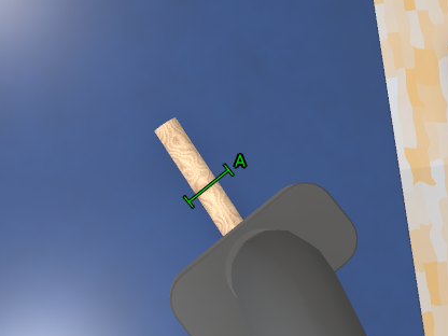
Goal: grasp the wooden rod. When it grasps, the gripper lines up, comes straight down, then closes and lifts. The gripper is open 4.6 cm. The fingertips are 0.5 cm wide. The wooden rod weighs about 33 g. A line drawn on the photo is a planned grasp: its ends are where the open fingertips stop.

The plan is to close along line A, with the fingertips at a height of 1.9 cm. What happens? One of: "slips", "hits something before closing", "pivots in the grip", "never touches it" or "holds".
slips
